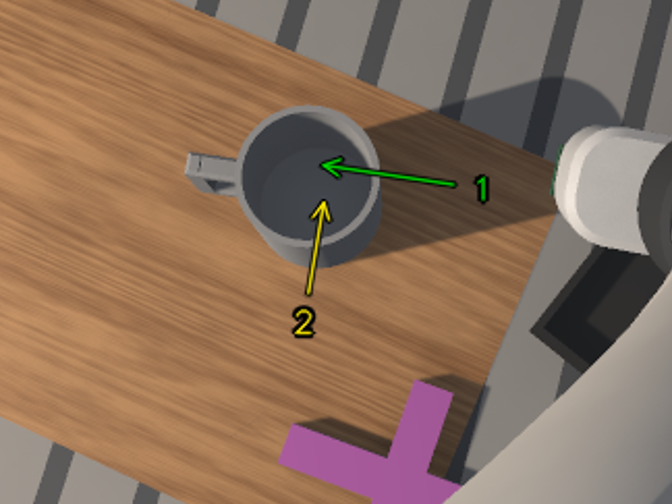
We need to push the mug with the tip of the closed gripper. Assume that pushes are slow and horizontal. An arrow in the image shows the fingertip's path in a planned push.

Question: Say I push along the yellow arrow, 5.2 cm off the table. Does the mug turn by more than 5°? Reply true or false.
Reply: true
